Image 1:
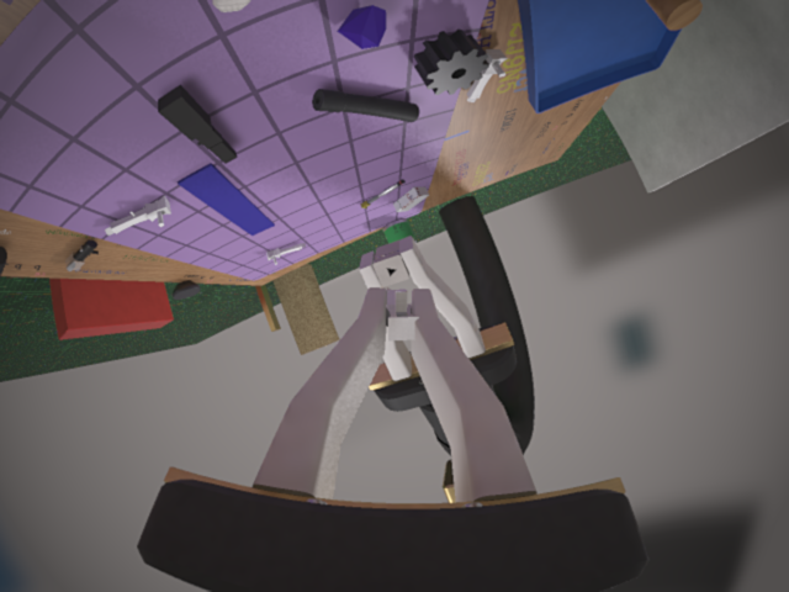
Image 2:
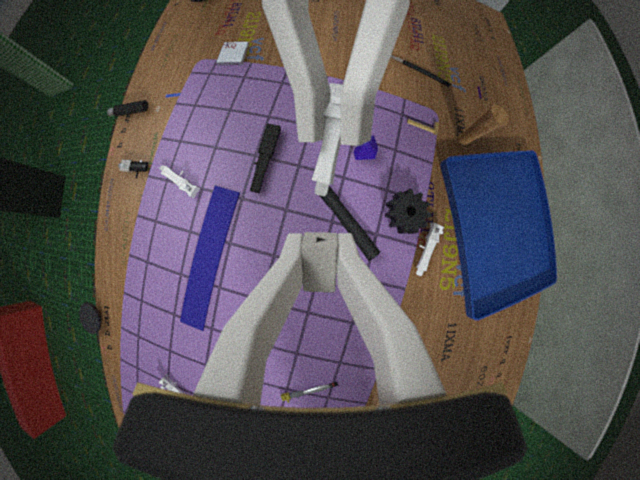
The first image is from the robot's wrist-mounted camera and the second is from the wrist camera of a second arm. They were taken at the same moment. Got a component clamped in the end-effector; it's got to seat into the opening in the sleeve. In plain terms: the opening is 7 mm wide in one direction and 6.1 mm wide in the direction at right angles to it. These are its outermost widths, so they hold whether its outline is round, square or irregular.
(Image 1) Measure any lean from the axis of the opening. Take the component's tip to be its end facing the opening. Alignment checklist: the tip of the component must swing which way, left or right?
right
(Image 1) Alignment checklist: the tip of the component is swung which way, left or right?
left
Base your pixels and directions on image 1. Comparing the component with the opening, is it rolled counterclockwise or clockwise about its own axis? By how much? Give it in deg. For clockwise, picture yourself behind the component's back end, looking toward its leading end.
Hard to tell from this view: probably between 43 degrees clockwise and 10 degrees clockwise. A closer look or another angle would help.
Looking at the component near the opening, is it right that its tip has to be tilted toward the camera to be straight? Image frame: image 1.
Yes
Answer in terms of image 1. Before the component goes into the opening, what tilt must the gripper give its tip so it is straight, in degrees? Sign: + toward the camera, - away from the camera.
+13°
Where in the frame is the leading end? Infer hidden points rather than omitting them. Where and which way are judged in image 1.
(389, 291)
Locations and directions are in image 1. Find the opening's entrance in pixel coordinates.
(391, 271)
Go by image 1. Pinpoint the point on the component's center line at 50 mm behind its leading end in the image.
(401, 322)
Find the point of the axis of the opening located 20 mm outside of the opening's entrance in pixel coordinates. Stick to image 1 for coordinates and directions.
(389, 285)
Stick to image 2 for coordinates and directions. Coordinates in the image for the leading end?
(319, 194)
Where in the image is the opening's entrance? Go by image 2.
(320, 239)
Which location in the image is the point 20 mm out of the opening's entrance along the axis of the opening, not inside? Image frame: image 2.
(320, 206)
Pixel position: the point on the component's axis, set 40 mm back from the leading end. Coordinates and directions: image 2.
(337, 119)
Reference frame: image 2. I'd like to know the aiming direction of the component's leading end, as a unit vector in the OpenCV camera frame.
[-0.22, 0.92, 0.33]
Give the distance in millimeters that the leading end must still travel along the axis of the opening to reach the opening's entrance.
26.7 mm
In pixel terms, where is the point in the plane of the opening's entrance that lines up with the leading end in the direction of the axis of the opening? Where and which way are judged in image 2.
(319, 240)
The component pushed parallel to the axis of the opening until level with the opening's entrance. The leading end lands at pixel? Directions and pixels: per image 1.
(391, 272)
